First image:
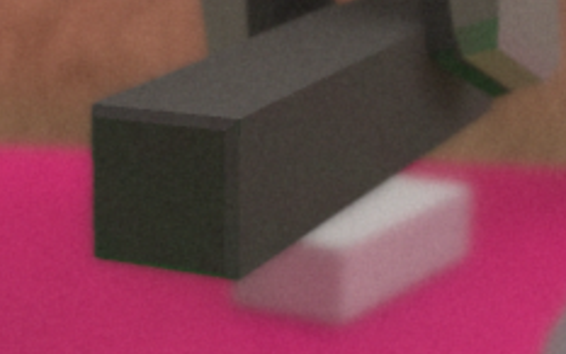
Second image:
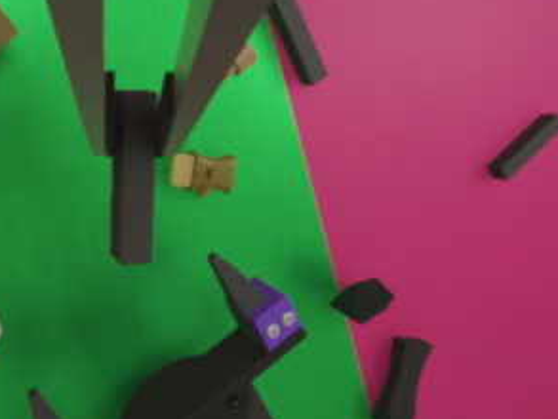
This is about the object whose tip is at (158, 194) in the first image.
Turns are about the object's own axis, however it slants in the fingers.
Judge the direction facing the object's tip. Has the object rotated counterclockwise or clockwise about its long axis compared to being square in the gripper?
clockwise
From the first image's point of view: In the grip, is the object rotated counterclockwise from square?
no
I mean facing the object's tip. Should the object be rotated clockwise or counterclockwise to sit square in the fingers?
counterclockwise
